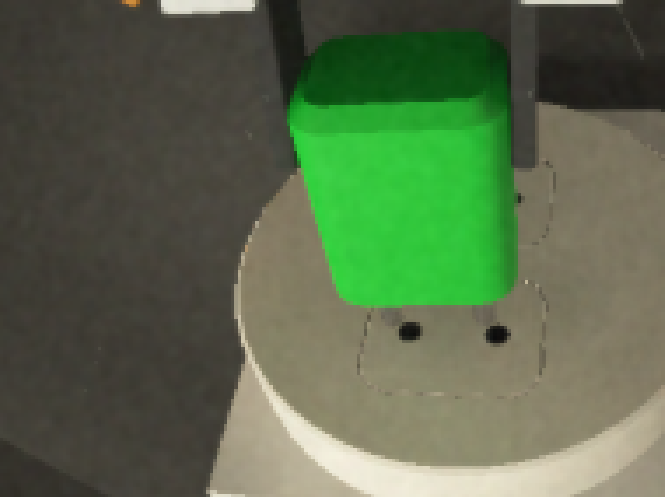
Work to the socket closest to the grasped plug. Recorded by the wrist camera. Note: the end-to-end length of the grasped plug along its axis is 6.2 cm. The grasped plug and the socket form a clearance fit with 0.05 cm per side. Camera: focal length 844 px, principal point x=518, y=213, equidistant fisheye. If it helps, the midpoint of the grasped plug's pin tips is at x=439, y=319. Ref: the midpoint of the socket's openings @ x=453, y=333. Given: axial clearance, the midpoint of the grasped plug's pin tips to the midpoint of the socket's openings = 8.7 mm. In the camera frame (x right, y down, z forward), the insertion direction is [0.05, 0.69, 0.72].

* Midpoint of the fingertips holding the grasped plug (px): x=408, y=143
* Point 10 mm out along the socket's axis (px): x=448, y=304
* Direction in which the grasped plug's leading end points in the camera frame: [0.04, 0.71, 0.71]
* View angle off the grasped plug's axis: 38°
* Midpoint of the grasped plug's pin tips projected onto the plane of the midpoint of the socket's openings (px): x=444, y=343
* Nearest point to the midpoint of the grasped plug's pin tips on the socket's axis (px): x=448, y=308

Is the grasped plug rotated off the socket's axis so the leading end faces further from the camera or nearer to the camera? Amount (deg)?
Nearer, 1°

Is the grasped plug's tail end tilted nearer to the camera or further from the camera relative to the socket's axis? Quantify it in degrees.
Further, 1°

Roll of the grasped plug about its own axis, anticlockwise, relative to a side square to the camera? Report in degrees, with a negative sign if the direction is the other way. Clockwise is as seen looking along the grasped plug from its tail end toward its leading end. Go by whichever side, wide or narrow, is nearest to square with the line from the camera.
-11

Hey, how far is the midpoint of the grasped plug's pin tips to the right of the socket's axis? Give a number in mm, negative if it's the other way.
-2.3

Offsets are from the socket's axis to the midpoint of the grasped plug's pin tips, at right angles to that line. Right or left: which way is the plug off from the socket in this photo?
It's off to the left.

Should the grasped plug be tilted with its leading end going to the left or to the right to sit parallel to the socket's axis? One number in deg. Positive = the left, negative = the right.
-1

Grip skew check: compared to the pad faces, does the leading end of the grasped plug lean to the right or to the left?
Right

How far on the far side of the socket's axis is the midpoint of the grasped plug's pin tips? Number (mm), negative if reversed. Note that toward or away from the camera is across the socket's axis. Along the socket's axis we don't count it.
-2.3

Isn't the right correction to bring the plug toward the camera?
No
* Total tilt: 2°
